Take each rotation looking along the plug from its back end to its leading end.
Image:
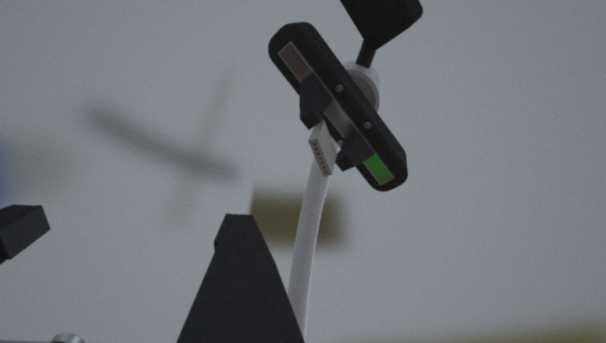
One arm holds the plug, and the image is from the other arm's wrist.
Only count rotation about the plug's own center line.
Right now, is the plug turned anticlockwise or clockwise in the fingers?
anticlockwise
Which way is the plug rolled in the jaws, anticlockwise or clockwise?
anticlockwise
